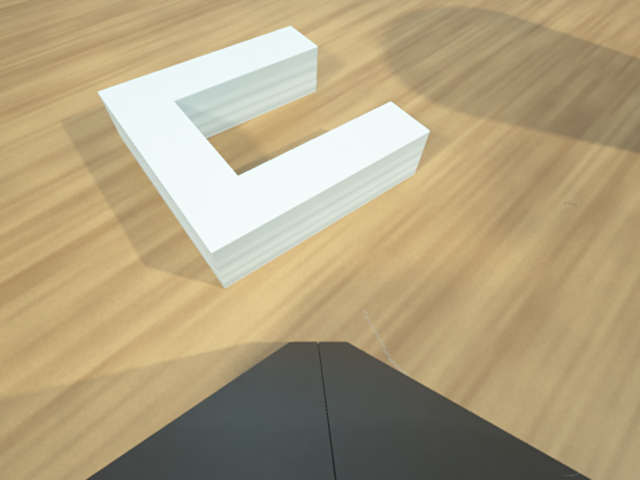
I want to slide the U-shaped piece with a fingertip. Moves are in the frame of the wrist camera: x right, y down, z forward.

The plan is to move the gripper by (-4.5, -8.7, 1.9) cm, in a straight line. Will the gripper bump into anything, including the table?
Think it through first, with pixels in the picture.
Path of the gripper's tip: (317, 356) to (169, 48)
Height above the table: 0.6 cm to 3.7 cm
After 3.0 cm, a finger hits the U-shaped piece at (240, 237).
Answer: Yes.
